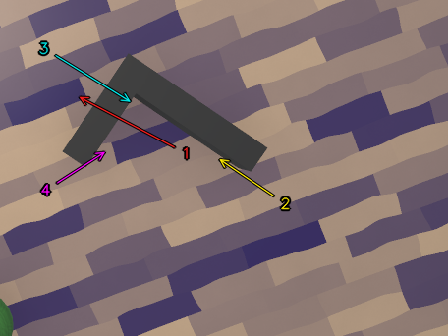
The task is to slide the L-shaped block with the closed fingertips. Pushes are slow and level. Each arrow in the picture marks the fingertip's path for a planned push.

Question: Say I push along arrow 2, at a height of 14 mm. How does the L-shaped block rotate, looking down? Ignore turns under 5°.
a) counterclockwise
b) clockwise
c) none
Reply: c
